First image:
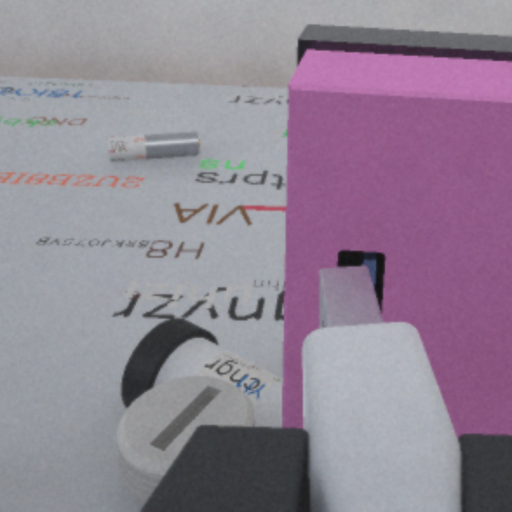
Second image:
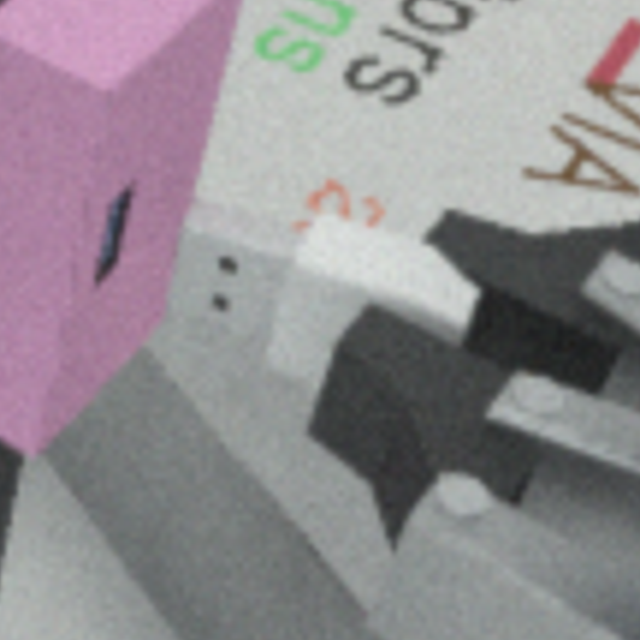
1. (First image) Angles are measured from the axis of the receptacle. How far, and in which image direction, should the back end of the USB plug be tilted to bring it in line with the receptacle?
10° to the left

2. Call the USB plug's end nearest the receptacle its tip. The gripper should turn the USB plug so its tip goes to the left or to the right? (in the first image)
So the tip goes to the right.

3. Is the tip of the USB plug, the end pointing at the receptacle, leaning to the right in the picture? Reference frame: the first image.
No

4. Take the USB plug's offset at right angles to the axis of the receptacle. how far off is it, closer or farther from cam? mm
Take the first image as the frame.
closer, 3.2 mm

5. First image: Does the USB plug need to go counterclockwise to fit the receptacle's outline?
No

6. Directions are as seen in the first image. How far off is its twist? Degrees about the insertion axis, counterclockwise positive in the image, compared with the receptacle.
+2

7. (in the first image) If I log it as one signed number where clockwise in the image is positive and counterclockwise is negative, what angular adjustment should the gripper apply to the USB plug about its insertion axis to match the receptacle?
2°

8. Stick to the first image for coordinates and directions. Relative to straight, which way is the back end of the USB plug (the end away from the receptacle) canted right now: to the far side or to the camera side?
Camera side

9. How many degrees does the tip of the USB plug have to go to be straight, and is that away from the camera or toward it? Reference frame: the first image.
3°, toward the camera

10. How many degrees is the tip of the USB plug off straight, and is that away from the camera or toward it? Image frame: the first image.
3°, away from the camera

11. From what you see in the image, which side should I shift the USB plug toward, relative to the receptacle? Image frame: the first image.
The right

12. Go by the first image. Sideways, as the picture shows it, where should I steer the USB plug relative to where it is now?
Further right
